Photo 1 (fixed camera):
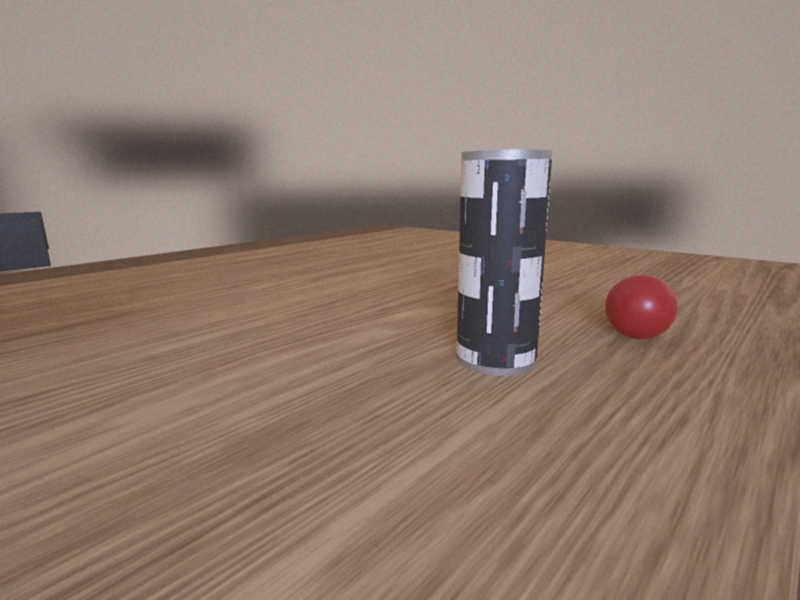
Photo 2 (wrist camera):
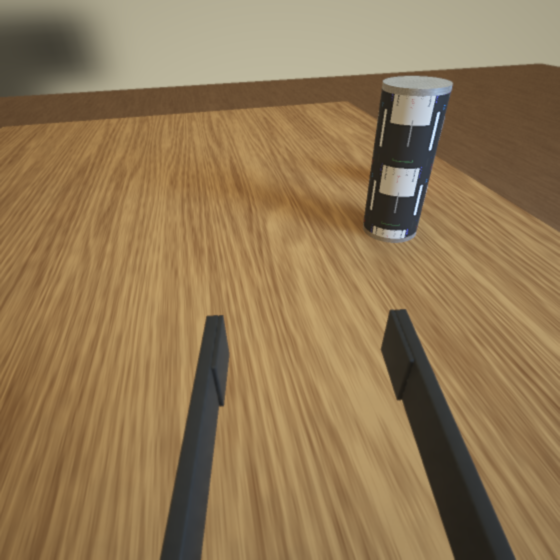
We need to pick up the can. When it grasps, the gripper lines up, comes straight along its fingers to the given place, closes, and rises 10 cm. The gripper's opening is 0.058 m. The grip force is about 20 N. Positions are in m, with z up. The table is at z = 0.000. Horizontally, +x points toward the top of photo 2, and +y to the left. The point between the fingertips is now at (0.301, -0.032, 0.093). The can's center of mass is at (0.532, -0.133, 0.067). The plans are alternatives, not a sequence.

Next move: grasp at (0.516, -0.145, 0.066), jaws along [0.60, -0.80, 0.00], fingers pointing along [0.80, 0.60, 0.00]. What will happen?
It slips out as the fingers close.

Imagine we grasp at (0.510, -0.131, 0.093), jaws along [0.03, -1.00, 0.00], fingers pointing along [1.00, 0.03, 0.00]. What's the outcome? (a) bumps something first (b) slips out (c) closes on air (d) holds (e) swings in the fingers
b

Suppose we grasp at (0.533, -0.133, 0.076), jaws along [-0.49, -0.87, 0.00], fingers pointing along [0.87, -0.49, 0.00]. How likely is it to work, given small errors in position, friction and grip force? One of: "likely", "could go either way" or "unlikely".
likely

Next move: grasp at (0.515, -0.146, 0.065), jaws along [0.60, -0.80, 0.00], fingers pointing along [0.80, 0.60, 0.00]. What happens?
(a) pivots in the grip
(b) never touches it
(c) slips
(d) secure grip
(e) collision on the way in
c

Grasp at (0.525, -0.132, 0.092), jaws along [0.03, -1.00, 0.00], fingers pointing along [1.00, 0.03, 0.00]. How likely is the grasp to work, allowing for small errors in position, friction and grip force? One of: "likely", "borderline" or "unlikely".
borderline

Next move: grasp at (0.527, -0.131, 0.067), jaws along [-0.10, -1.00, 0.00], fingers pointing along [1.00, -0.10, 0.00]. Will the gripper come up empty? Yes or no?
No

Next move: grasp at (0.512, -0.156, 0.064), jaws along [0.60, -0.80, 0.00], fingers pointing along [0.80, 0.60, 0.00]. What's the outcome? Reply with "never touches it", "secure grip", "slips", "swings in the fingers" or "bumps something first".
never touches it

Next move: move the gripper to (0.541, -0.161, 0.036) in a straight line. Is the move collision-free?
No.

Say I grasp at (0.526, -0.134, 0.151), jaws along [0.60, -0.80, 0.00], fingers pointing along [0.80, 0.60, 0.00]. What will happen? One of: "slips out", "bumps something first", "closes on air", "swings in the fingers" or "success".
closes on air
